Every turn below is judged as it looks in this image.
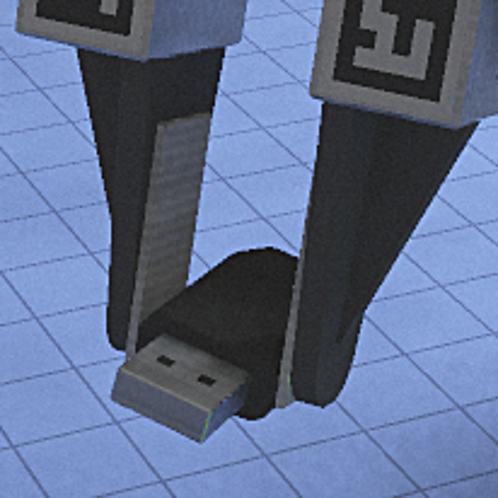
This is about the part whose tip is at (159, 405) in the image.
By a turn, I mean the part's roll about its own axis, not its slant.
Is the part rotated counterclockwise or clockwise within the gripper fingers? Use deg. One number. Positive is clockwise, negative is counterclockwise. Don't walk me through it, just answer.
+11
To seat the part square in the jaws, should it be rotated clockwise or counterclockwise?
Counterclockwise
